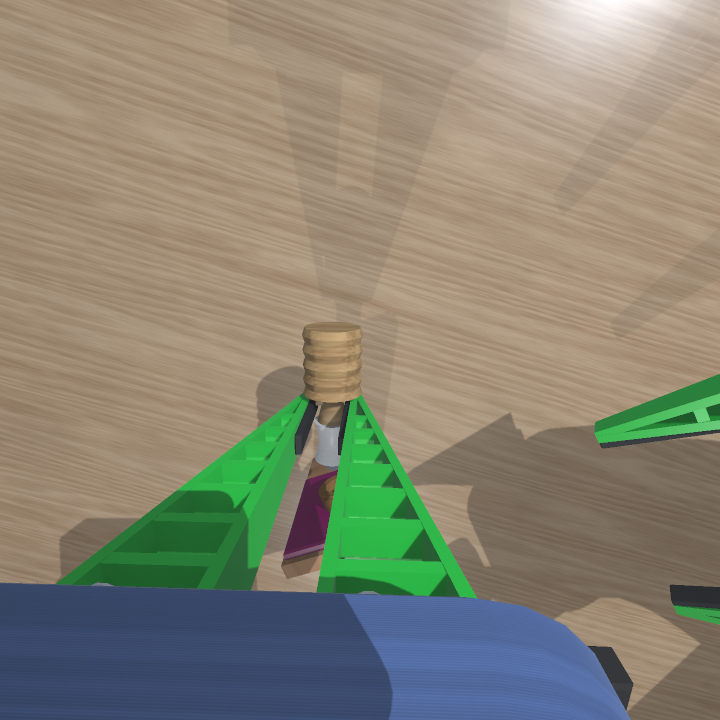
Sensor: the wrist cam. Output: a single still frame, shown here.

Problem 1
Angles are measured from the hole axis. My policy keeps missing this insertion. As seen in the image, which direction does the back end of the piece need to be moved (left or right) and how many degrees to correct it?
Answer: Left, 20 degrees
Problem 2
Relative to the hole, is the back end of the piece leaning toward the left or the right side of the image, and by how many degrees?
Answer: Toward the right side, 20 degrees
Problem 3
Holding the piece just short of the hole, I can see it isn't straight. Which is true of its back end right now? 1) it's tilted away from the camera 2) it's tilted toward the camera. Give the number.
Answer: 2
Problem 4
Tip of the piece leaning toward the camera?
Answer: No
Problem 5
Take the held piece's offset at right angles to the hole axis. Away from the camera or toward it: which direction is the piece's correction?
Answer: Toward the camera.
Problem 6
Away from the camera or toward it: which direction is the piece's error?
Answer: Away from the camera.
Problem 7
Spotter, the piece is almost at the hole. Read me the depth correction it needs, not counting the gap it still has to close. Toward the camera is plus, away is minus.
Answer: +3.4 mm
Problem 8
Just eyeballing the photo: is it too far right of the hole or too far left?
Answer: It's too far right.
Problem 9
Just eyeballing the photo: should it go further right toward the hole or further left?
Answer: It should go further left.
